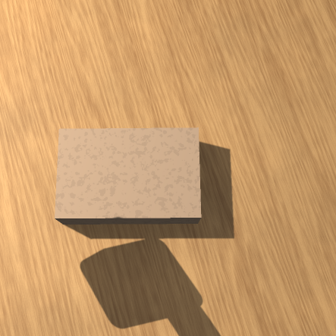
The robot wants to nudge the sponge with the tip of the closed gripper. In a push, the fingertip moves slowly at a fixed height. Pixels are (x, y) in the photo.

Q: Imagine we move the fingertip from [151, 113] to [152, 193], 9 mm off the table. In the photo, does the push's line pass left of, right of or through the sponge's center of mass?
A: Right of it

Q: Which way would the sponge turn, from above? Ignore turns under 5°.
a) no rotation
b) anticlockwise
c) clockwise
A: c
